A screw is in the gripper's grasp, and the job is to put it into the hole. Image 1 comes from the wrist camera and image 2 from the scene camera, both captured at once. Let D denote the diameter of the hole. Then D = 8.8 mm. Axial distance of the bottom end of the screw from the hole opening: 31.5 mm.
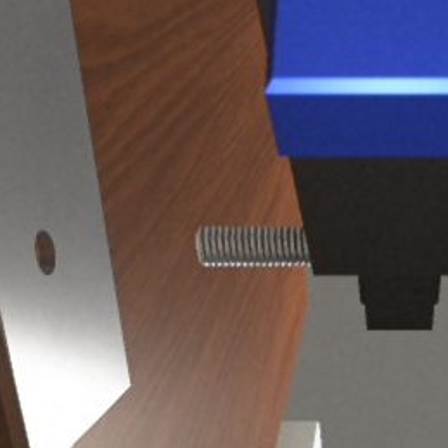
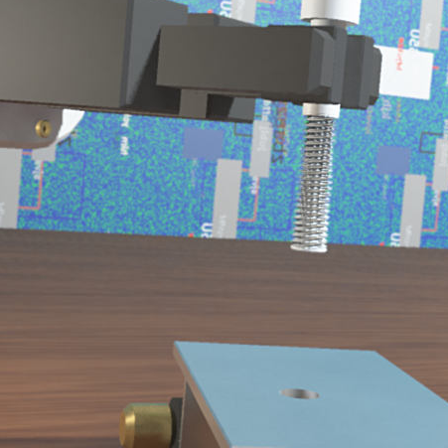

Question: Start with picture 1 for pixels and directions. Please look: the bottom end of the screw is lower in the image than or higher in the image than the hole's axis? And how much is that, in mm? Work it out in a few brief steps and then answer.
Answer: Tip at (201, 246), hole at (45, 252)
Gap along the axis ≈ 31.5 mm
Pushed straight in, it lands at (42, 246)
Its miss has a component of 6.9 px up in the image
Scale that way ≈ 5.24 px/mm
Offset = 6.9 / 5.24 = 1.3 mm
Answer: 1.3 mm higher
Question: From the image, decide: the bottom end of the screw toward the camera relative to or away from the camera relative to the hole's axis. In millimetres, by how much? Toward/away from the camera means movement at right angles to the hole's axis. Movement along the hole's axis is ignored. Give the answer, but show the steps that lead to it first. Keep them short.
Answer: Picture 1: tip at (201, 246), hole at (45, 252)
Picture 2: tip at (308, 249), hole at (299, 393)
Let g be the gap along the axis, d the offset away from picture 1's camera, and s the offset downward in picture 1
s ≈ -1.3 mm
In picture 1 it looks 28.3 mm out along the axis: 0.91 g + 0.42 d = 28.3
In picture 2 it looks -1.0 mm across the axis (right is positive): 1.0 d + 0.09 s = -1.0
Solving: g = 31.5 mm, d = -0.9 mm
Answer: 0.9 mm toward
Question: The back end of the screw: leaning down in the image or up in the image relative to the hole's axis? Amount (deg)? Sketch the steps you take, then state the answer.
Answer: Tip at (201, 246)
10 mm back along its center line: (251, 246)
If it were straight, that would be at (251, 246)
The difference has a component of 0.0 px up in the image
At about 5.23 px/mm, that's 0.0 / 5.23 = 0.0 mm
Its back end leans asin(0.0 / 10) = 0° that way
Answer: 0°
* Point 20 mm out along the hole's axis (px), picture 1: (145, 252)
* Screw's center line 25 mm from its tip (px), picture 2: (318, 135)
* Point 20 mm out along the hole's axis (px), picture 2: (307, 303)
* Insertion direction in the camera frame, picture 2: [-0.09, 0.99, 0.05]
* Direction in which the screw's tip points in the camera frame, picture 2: [-0.09, 0.99, 0.05]
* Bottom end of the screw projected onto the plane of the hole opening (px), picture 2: (295, 392)
